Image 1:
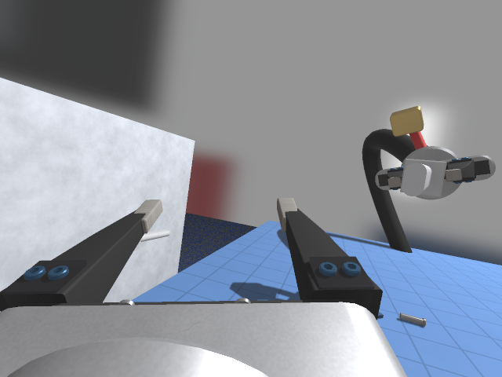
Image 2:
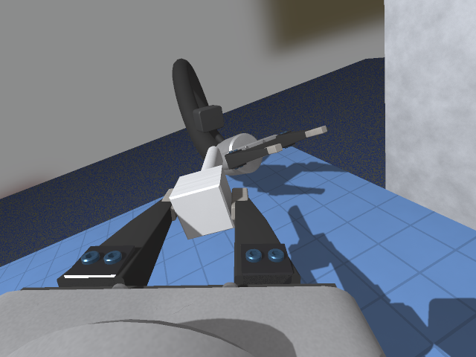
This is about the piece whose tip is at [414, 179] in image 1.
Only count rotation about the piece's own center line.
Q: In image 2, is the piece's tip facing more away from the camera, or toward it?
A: Away
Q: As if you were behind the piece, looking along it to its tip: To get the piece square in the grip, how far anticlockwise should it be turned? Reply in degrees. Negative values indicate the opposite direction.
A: -15.5
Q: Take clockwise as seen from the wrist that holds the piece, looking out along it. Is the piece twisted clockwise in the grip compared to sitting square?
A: No
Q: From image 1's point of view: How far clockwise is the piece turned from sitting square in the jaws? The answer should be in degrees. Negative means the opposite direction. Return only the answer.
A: 15.5
